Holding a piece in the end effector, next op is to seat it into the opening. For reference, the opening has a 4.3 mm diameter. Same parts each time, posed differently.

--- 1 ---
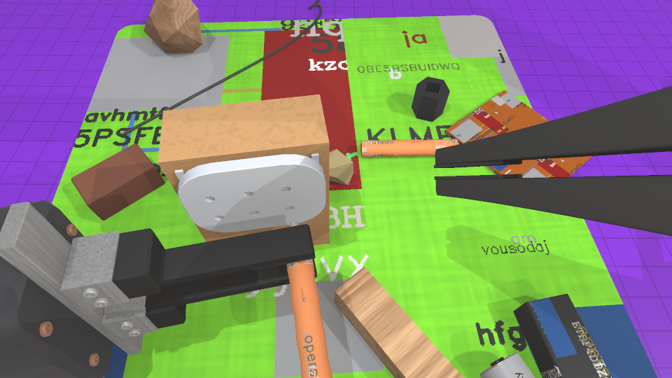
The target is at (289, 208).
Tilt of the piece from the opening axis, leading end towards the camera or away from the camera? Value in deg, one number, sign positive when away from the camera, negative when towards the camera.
-3.6

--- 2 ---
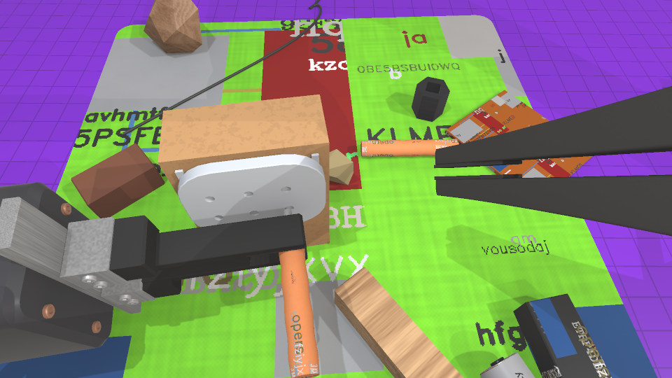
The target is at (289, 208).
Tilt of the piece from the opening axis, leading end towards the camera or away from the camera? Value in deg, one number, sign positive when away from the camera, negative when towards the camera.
0.0

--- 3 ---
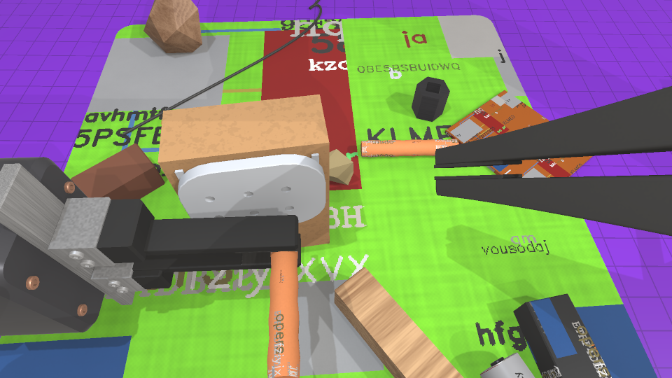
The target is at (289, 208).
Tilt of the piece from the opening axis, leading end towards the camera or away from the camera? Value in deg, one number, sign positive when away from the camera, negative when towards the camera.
9.2

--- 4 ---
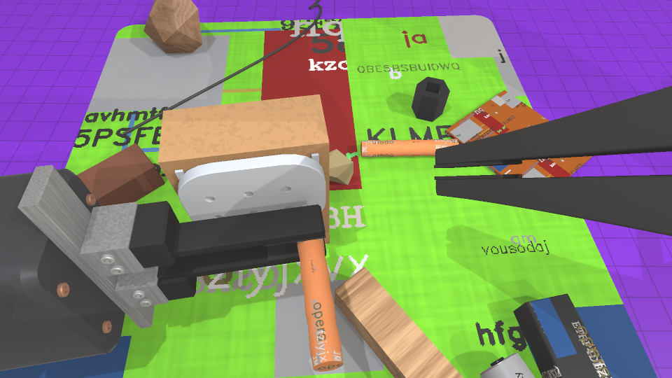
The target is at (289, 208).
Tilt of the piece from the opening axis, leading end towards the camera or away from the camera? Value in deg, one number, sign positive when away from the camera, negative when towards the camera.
7.4

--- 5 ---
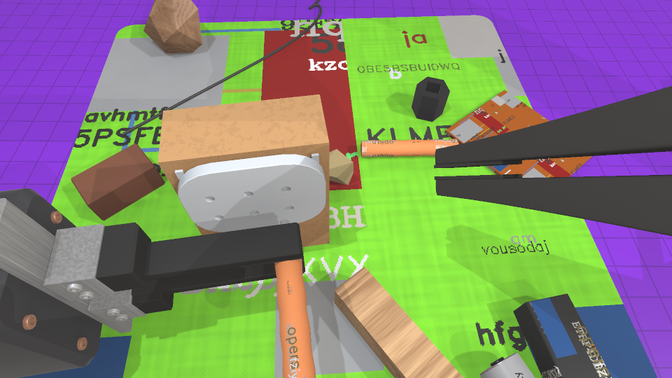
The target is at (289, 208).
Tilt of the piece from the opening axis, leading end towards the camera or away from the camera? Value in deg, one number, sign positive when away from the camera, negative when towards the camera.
5.4

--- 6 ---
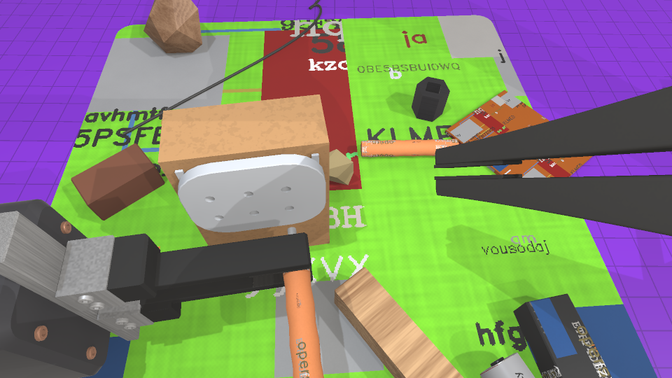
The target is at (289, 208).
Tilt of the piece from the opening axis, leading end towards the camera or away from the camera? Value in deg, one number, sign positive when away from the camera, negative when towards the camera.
0.0

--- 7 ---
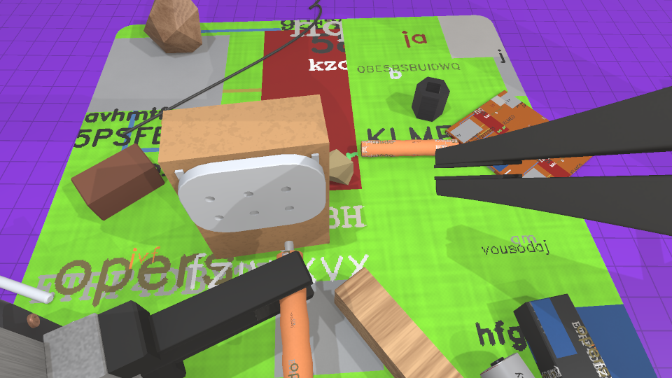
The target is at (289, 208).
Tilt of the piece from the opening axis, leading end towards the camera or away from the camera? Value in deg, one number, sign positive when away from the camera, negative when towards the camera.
-2.3

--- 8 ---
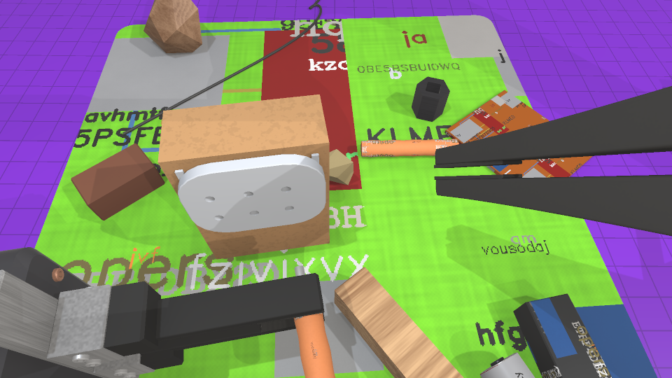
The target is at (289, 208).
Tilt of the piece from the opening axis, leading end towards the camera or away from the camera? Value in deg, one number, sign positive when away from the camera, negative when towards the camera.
-0.9
